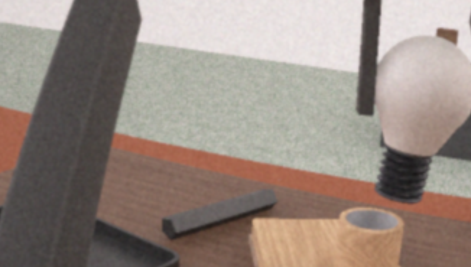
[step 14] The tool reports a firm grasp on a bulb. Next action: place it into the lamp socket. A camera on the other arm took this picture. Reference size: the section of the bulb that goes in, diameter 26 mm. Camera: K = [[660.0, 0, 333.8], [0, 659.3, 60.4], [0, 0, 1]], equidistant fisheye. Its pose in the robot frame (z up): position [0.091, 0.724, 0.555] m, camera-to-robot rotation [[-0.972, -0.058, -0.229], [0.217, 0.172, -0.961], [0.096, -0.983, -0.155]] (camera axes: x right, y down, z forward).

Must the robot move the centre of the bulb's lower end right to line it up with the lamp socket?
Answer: no

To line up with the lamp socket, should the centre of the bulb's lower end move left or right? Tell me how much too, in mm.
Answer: 12 mm left

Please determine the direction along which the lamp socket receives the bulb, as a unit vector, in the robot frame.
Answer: [0.00, 0.00, -1.00]

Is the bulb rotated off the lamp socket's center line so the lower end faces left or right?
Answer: left

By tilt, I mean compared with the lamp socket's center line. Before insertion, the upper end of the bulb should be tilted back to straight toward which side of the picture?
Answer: Left

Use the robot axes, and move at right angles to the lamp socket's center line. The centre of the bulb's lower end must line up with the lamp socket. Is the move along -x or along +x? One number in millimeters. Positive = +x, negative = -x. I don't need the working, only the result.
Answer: 12
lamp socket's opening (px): (371, 219)
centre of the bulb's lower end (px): (397, 195)
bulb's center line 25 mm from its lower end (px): (409, 148)
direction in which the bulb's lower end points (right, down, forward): [-0.21, 0.97, 0.13]
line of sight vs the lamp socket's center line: 68 deg
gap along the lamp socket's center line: 14 mm
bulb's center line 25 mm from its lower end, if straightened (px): (403, 148)
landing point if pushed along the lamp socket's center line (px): (394, 220)
